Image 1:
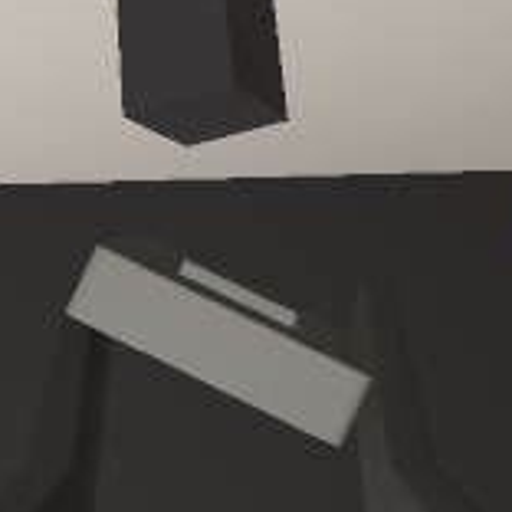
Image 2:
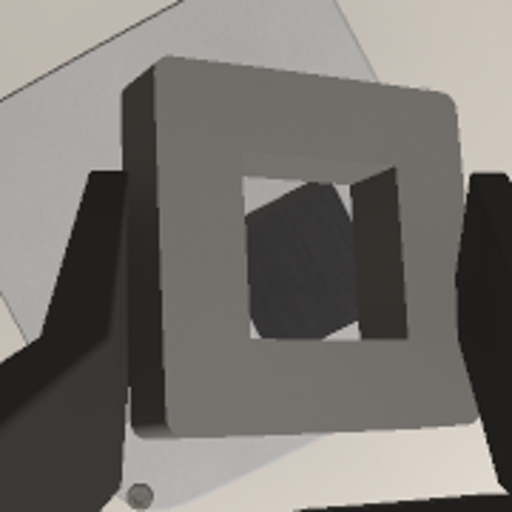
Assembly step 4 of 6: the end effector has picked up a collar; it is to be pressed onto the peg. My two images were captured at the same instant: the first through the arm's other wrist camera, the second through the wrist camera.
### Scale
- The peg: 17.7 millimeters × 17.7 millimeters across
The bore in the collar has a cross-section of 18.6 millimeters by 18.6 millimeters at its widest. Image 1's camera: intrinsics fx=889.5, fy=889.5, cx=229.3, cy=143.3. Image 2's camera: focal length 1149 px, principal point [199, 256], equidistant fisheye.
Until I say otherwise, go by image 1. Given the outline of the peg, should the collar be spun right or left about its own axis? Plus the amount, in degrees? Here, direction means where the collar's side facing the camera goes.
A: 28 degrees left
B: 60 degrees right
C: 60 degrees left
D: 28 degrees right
A

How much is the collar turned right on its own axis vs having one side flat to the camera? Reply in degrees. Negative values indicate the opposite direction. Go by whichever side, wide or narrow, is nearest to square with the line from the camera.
1
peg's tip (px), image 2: [302, 273]
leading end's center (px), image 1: [238, 293]
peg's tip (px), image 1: [207, 118]
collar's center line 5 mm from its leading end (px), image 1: [223, 326]
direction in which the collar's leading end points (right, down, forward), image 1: [0.43, -0.90, 0.04]

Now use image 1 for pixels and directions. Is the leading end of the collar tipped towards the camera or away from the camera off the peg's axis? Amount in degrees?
towards, 17 degrees

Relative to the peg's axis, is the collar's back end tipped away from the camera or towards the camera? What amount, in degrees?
away, 17 degrees
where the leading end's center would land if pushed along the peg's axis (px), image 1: [223, 126]

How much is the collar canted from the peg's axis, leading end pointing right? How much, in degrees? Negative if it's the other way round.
31

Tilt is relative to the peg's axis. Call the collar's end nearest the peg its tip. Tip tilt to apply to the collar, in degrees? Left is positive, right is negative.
+31°

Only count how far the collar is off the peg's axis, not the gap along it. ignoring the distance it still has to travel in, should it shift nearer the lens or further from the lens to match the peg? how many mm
nearer the lens, 3.8 mm

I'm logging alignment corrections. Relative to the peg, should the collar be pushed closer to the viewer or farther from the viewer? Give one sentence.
It should be pushed closer to the viewer.
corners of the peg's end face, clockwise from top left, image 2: [211, 244], [332, 181], [394, 302], [273, 363]
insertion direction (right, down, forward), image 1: [-0.09, -0.94, 0.32]
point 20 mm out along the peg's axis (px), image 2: [302, 292]
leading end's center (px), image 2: [282, 263]
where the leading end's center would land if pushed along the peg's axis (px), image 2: [286, 244]
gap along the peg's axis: 25.0 mm

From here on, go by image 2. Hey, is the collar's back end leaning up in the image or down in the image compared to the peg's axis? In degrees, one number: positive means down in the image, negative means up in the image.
-15

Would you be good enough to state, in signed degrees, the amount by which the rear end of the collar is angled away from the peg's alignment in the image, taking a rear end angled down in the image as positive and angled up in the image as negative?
-15°
